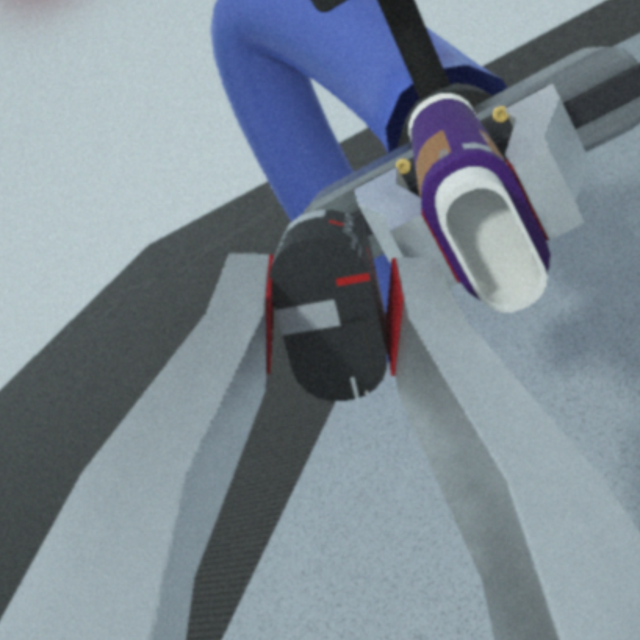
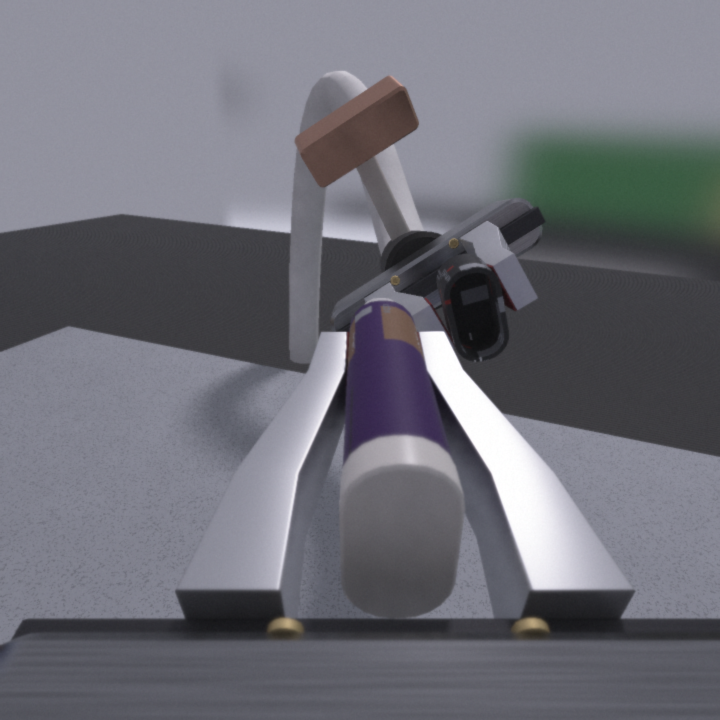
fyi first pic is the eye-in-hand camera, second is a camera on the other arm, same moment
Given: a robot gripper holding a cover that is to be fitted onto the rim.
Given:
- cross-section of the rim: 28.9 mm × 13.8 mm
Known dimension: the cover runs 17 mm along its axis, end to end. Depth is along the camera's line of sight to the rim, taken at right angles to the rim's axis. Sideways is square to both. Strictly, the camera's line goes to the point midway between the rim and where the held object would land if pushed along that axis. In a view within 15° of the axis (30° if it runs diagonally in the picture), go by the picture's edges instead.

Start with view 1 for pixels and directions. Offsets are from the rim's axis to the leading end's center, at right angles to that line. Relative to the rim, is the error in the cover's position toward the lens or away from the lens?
Away from the lens
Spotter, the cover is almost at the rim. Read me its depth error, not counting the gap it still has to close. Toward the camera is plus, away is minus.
-4.5 mm
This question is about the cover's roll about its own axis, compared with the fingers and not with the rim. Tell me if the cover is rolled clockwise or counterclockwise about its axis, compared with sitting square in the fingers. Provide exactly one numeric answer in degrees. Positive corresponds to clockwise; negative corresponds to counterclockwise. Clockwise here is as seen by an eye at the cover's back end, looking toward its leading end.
-15
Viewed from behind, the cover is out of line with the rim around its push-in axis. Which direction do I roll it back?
Counterclockwise
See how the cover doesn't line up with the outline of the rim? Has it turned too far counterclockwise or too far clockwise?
clockwise
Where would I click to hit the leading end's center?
(334, 287)
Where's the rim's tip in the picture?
(493, 248)
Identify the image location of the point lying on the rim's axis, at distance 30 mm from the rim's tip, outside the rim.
(519, 314)
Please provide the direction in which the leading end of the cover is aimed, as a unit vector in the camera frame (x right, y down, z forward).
[0.08, -0.40, 0.91]
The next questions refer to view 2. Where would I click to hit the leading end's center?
(477, 316)
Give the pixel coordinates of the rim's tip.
(380, 340)
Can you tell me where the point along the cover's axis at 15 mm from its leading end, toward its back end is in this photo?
(467, 301)
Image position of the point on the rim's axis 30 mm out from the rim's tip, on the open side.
(377, 308)
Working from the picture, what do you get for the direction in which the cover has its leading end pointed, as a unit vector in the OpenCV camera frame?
[0.00, 0.44, -0.90]
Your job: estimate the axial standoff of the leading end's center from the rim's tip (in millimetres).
1.0 mm
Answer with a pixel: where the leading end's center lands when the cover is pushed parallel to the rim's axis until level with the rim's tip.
(478, 317)
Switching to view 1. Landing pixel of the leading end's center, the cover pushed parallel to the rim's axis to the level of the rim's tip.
(334, 285)
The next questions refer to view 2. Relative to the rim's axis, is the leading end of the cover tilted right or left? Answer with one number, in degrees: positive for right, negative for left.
0
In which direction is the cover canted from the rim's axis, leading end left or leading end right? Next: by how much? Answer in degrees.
0°
